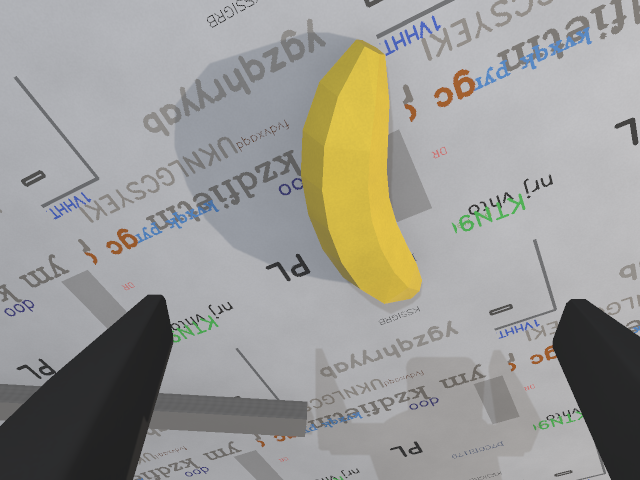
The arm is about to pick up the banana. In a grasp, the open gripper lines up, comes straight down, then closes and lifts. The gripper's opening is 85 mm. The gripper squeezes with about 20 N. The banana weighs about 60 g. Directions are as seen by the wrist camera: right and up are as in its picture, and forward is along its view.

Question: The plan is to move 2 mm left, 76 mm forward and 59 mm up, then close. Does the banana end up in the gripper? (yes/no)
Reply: yes

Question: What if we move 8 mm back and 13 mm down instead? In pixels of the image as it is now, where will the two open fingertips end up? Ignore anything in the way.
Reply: (157, 388) and (579, 392)
